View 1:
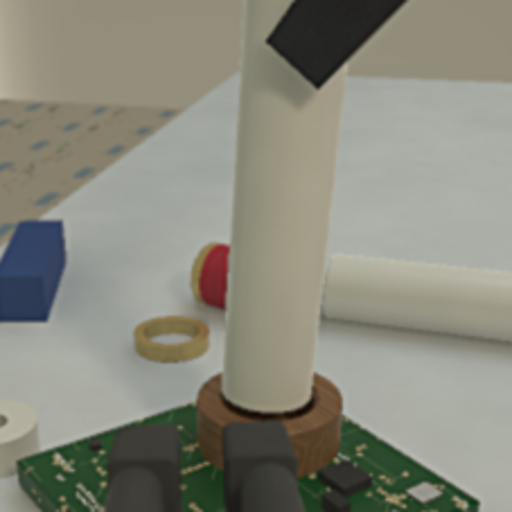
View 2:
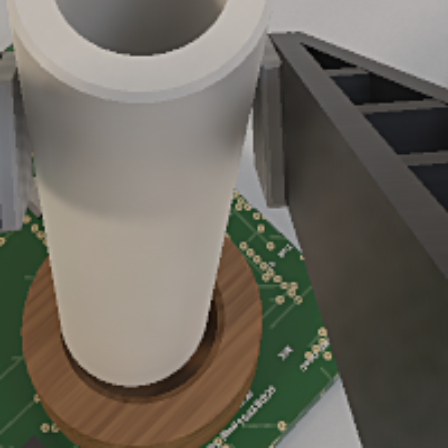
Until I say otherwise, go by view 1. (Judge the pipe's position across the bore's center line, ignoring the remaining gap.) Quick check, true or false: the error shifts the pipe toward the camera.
True
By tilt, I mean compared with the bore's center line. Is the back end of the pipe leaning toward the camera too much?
No
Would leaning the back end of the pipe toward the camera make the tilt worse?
No
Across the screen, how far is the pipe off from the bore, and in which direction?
1.0 mm to the left
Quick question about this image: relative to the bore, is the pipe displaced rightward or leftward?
It's displaced leftward.
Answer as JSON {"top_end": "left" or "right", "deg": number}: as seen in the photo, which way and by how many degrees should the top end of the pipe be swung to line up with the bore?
{"top_end": "left", "deg": 3}
